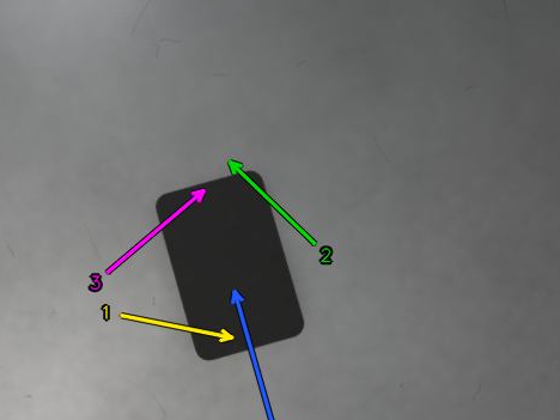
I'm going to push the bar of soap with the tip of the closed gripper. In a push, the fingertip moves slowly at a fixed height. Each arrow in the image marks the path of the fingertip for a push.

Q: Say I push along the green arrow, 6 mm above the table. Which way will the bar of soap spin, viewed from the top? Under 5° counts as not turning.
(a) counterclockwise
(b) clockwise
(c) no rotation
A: a
